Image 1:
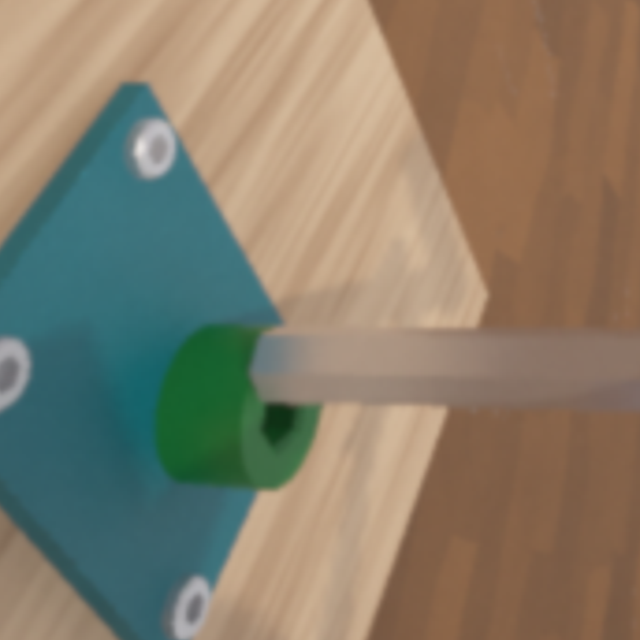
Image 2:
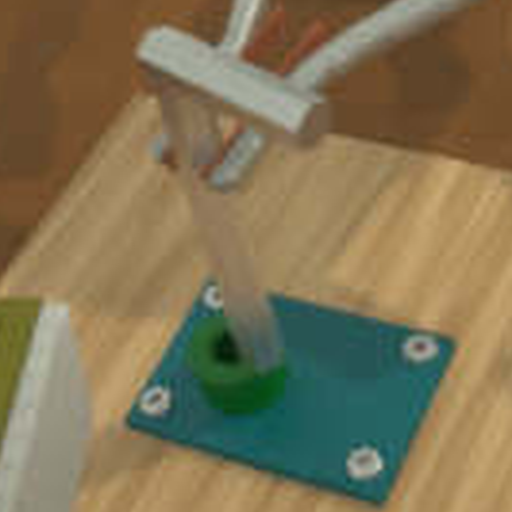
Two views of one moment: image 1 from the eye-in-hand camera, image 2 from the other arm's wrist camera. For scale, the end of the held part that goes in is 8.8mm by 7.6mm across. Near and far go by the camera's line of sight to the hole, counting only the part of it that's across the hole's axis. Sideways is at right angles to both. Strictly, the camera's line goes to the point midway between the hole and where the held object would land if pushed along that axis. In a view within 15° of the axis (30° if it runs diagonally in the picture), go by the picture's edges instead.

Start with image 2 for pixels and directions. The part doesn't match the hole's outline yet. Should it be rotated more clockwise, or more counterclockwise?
It should be rotated more counterclockwise.
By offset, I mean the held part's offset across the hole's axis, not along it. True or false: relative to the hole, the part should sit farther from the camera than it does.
True
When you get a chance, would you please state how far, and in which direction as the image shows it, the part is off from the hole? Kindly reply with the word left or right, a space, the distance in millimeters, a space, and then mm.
right 5.2 mm
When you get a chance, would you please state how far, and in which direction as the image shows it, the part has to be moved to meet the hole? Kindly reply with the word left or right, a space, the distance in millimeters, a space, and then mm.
left 5.2 mm
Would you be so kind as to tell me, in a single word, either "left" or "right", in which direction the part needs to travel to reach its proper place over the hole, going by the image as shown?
left
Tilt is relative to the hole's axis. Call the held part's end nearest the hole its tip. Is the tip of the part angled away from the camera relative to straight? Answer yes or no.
yes
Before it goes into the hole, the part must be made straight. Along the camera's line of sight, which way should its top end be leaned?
Away from the camera
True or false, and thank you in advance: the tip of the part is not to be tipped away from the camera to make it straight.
True
